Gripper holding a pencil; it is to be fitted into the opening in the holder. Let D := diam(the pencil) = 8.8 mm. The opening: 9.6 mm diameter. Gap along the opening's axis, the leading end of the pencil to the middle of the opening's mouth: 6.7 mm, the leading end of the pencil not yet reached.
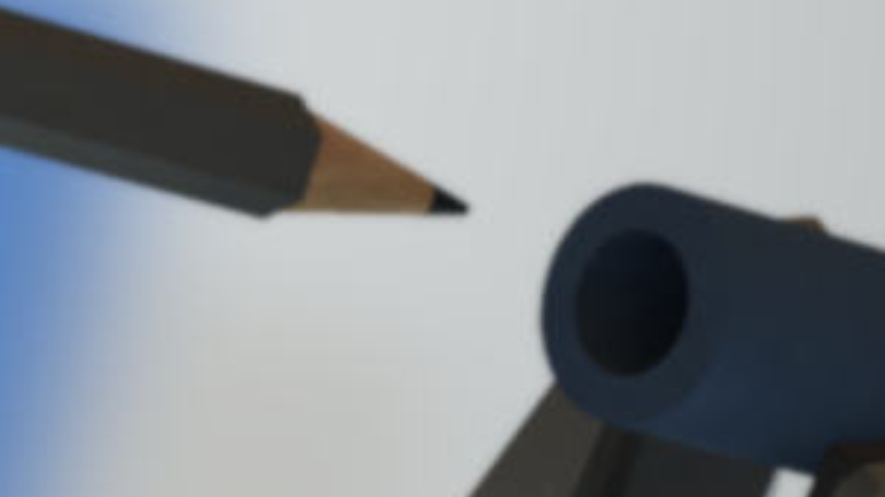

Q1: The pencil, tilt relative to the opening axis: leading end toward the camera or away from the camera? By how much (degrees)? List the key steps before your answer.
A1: If it were straight, the pencil would be seen about 53° from end-on
It's seen about 53° from end-on
Its tail end leans 53 - 53 = 0°
Answer: 0°
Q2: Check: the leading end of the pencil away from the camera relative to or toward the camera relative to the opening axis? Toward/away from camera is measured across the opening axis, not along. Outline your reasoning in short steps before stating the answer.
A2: Leading end at (465, 209), opening at (629, 301)
Gap along the axis ≈ 6.7 mm
Pushed straight in, it lands at (548, 233)
Its miss has a component of 96.4 px away from the camera
Scale that way ≈ 11.11 px/mm
Offset = 96.4 / 11.11 = 8.7 mm
Answer: away
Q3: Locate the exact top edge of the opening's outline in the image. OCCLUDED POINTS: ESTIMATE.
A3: (648, 230)
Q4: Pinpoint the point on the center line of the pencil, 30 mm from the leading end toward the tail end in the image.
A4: (71, 97)
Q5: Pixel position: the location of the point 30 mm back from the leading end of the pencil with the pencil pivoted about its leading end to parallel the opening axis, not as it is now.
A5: (71, 97)
